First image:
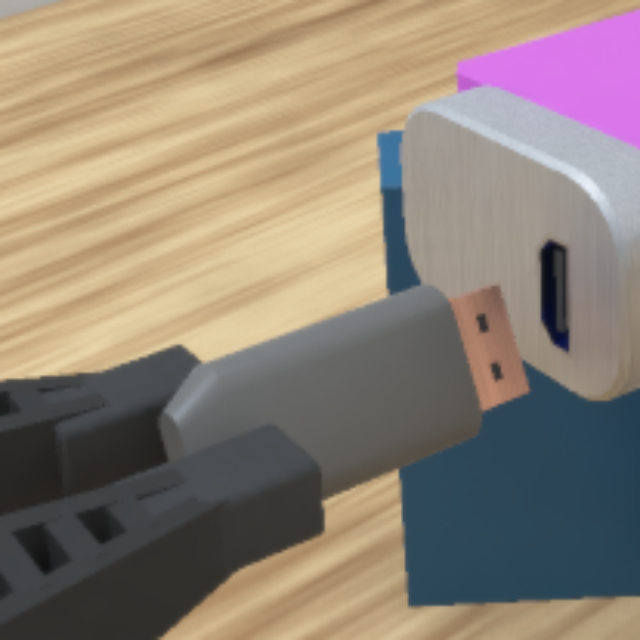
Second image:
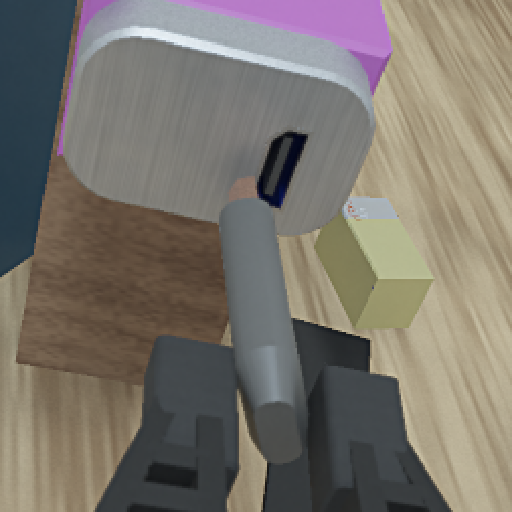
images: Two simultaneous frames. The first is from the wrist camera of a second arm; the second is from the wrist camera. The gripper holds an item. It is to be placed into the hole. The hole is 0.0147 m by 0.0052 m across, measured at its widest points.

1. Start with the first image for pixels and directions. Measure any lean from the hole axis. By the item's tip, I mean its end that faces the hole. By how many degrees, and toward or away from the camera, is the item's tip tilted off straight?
4 degrees, away from the camera.
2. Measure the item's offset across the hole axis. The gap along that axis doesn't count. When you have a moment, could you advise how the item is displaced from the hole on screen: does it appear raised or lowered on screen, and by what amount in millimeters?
Lowered, 2.9 mm
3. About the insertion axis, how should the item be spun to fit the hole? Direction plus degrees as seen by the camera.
CW 25°
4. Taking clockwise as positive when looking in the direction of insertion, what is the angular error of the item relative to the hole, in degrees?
-25°
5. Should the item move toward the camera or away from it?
toward
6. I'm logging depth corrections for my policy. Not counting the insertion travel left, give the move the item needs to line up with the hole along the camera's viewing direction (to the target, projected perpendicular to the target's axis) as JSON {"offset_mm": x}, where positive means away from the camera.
{"offset_mm": -6.5}
